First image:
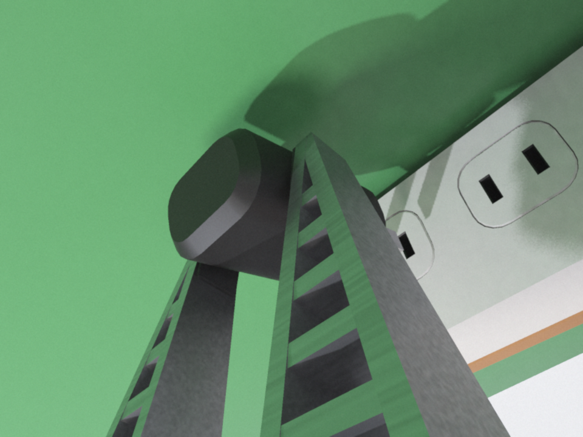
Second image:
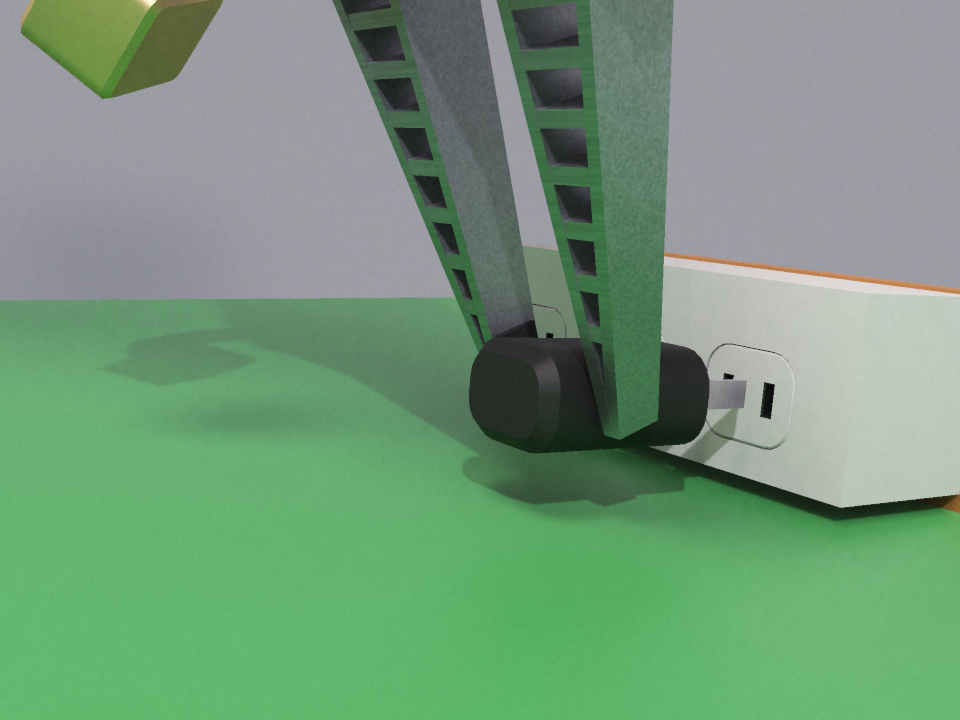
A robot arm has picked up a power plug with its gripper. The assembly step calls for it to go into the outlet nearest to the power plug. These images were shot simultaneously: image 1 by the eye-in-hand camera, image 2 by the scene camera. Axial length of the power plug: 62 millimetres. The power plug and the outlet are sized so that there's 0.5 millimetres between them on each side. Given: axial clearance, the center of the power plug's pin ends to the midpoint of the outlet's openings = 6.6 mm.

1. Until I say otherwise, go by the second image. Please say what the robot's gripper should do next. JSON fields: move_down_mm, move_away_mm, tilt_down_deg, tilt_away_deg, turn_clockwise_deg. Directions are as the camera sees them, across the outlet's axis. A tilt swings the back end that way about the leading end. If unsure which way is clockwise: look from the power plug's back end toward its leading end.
{"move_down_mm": 1.8, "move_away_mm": -0.9, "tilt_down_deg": 0, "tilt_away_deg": 0, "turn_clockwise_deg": 0}
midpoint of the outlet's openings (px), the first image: (389, 256)
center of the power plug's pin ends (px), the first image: (381, 254)
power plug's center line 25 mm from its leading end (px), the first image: (323, 233)
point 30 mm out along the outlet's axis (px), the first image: (322, 232)
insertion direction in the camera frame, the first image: [0.71, 0.26, 0.66]
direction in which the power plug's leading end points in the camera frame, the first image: [0.71, 0.26, 0.66]
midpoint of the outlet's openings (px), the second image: (746, 395)
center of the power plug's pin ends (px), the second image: (723, 388)
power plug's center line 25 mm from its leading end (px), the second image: (641, 390)
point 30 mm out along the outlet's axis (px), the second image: (650, 398)
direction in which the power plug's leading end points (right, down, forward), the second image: [0.82, -0.01, 0.57]
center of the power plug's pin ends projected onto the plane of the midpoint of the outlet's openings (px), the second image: (743, 388)
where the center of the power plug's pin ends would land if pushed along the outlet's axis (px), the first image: (393, 258)
